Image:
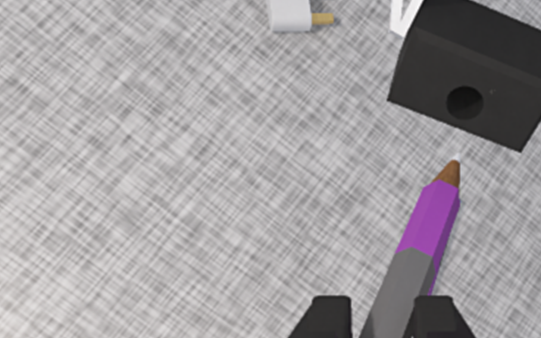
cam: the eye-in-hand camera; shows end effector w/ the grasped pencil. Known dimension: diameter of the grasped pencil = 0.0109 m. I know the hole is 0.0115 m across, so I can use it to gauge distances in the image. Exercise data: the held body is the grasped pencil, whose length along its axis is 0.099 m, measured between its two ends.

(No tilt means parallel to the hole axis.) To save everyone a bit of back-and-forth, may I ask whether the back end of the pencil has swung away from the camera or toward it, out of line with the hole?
Away
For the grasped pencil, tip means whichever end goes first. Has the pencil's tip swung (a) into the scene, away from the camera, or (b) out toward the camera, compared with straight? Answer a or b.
b
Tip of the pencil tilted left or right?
Right
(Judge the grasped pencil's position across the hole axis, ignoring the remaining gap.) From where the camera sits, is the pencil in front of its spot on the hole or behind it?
behind
